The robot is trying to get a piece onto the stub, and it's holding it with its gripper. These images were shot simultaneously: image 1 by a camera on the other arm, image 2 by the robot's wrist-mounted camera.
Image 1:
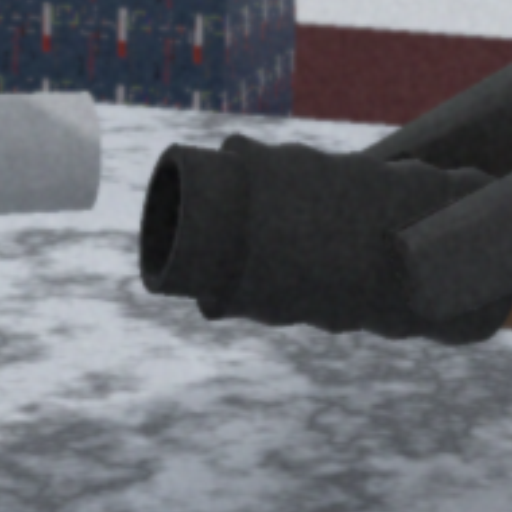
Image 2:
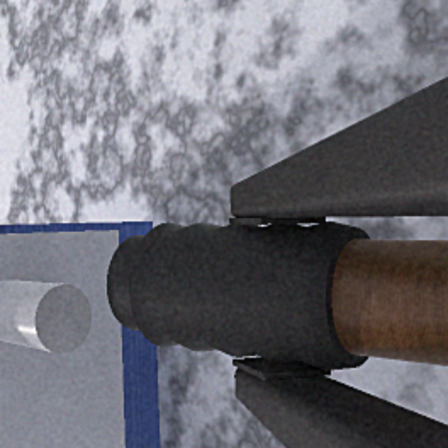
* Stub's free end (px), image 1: (87, 151)
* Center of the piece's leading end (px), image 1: (161, 218)
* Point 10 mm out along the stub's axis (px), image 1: (161, 148)
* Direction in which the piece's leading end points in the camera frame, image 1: [-0.89, -0.18, -0.42]
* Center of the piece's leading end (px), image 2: (137, 282)
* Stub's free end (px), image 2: (64, 318)
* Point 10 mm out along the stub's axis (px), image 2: (89, 322)
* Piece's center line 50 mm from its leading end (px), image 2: (350, 296)
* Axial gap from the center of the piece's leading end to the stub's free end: 12.5 mm
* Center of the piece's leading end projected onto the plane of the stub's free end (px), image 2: (104, 279)
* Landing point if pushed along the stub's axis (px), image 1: (71, 223)
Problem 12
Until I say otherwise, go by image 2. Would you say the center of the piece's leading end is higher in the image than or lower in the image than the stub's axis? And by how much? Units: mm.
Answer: Higher, 9.9 mm
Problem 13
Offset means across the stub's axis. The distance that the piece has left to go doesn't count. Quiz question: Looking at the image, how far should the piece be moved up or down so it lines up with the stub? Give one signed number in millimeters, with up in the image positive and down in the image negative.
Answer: -9.9 mm
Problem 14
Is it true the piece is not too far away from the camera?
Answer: No
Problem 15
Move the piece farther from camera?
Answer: No
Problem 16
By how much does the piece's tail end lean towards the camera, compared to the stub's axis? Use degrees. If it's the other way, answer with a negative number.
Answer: -10
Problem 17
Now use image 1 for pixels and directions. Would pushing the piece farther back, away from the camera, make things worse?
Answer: Yes
